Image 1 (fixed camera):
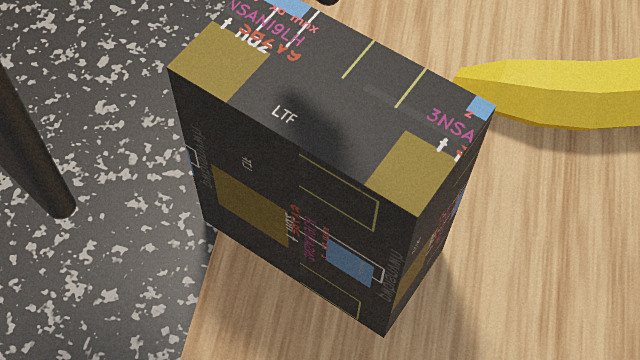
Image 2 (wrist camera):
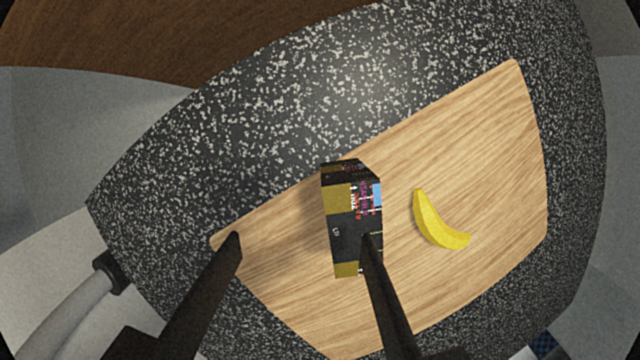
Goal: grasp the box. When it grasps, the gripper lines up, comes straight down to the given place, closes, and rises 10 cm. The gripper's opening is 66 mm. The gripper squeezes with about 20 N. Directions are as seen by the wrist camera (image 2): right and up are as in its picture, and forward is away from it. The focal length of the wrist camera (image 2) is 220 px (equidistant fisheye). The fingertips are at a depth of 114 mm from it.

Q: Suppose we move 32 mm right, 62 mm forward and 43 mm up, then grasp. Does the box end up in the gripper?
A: Yes.
